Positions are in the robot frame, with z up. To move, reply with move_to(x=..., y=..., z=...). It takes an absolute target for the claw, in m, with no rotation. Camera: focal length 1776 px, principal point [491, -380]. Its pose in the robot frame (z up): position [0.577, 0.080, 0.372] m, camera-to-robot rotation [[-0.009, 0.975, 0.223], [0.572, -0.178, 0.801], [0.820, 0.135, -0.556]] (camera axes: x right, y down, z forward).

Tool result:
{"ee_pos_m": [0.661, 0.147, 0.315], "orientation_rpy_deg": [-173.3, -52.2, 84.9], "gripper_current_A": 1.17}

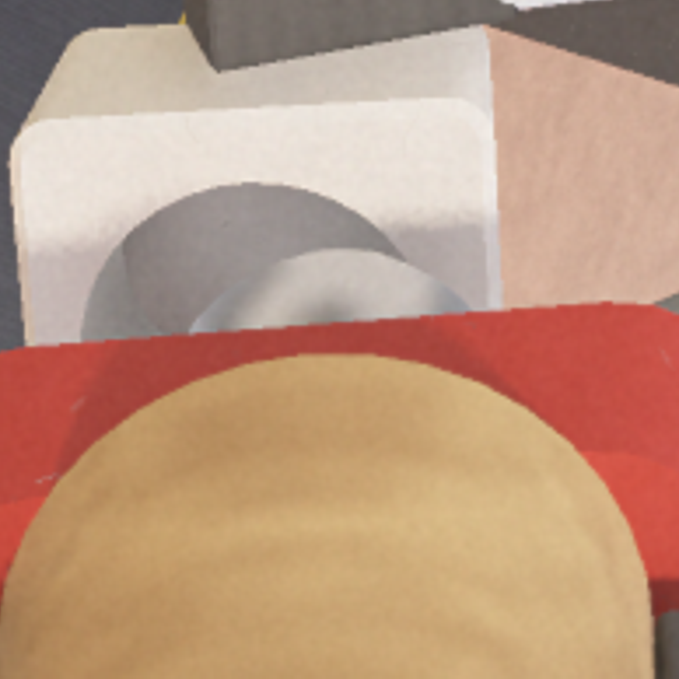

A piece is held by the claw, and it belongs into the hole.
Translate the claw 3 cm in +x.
move_to(x=0.691, y=0.147, z=0.315)
